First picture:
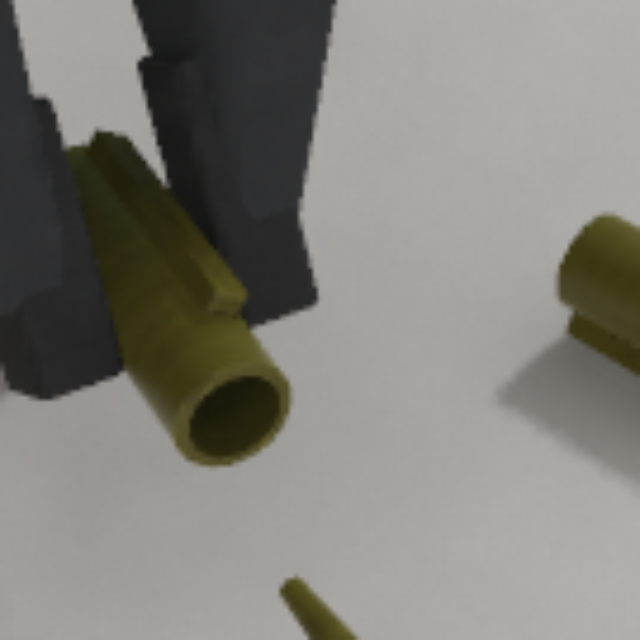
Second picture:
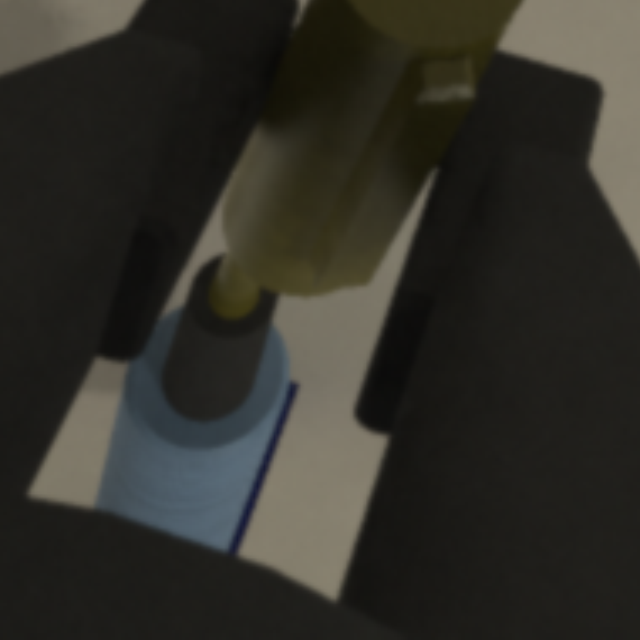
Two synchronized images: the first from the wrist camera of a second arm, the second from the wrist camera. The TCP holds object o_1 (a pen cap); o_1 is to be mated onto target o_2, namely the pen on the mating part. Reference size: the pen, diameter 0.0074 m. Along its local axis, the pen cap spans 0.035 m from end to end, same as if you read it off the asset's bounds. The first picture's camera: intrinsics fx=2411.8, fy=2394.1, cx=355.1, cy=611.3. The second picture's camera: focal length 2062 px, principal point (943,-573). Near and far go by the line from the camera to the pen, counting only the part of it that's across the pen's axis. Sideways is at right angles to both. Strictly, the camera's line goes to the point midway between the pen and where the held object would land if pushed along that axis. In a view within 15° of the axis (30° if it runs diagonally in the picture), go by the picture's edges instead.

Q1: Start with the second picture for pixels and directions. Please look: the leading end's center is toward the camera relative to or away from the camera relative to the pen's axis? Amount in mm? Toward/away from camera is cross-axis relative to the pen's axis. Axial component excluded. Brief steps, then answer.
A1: The second picture: leading end at (307,215), pen at (252,233)
The first picture: leading end at (235,417), pen at (291,588)
Let g be the gap along the axis, d the offset away from the second picture's camera, and s the offset to the right in the second picture
s ≈ 3.2 mm
In the second picture it looks 1.8 mm out along the axis: 0.4 g + 0.92 d - 0.02 s = 1.8
In the first picture it looks 14.2 mm out along the axis: 0.78 g - 0.54 d - 0.32 s = 14.2
Solving: g = 16.1 mm, d = -5.0 mm
Final answer: Toward, 5.0 mm
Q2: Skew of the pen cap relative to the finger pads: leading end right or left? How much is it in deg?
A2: Left, 5 degrees
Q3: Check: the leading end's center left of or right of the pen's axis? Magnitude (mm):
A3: Right, 3.2 mm
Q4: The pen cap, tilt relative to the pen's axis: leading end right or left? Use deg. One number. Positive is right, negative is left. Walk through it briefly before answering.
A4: Leading end at (307,215)
20 mm back along its center line: (373,79)
If it were straight, that would be at (355,73)
The difference has a component of 19.1 px right
At about 16.96 px/mm, that's 19.1 / 16.96 = 1.1 mm
Its back end leans asin(1.1 / 20) = 3° that way, so its leading end points left
Final answer: -3
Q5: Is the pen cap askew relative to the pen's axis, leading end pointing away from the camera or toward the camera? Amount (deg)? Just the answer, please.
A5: 0 degrees
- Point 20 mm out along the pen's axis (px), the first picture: (177,445)
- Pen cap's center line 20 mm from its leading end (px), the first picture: (140,286)
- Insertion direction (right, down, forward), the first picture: [0.50, 0.62, -0.60]
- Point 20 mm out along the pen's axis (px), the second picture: (291,107)
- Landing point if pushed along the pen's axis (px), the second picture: (274,310)
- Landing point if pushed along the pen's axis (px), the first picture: (330,531)
